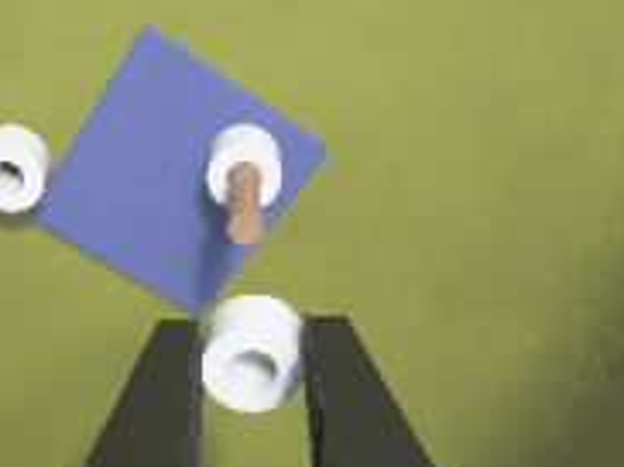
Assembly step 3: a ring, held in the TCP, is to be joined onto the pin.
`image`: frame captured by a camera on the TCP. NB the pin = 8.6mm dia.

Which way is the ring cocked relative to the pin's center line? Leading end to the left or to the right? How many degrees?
2° right
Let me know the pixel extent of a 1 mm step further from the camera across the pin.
3.6
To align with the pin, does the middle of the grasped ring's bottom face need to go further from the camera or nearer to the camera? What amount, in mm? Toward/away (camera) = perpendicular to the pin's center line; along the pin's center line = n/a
3.3 mm further
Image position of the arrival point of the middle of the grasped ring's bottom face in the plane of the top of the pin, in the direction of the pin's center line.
(250, 217)
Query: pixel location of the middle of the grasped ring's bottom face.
(254, 336)
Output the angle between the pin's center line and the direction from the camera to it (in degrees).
29
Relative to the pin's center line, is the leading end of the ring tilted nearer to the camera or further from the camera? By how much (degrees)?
1° further
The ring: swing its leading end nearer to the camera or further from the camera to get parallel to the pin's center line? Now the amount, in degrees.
1° nearer
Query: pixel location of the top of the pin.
(245, 229)
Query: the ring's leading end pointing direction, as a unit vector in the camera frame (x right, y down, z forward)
[0.03, -0.62, 0.79]
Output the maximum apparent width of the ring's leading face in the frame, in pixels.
98
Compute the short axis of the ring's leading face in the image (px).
81
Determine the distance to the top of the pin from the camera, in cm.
23.9 cm
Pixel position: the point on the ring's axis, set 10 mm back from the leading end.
(253, 364)
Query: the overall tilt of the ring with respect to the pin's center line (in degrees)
3
